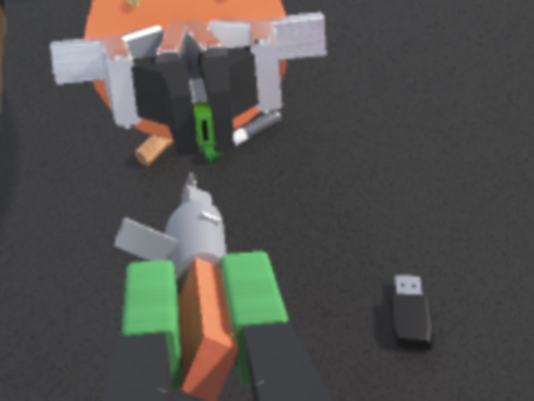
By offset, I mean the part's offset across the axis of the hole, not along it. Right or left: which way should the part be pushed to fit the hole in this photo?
It should be pushed to the right.

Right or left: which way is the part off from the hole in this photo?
It's off to the left.

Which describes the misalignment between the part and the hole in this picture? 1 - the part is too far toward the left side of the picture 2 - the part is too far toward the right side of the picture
1

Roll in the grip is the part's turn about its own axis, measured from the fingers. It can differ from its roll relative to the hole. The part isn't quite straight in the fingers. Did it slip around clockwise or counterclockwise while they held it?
It slipped around clockwise, 28.9 degrees.

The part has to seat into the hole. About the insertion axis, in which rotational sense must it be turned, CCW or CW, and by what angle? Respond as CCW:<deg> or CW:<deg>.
CCW:28.9

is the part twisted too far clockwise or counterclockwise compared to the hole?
clockwise

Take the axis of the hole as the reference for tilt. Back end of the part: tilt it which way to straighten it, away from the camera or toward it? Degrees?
Away from the camera, 8.1°
